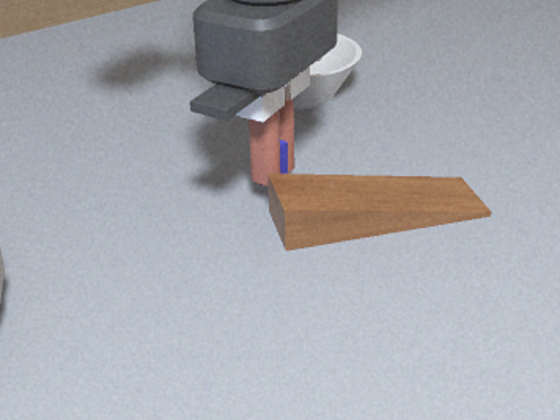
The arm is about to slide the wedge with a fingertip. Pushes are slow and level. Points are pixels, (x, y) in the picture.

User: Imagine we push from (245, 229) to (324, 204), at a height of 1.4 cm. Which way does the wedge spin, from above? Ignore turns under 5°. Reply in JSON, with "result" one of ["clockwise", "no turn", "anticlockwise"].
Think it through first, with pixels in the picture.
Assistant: In the picture, it goes mostly right.
The center of mass is at (353, 205). Projected to the push's height, it's at (353, 197).
The push's line passes through the center of mass.
Pushing right, through the center of mass, slides it with almost no turn.
Answer: {"result": "no turn"}
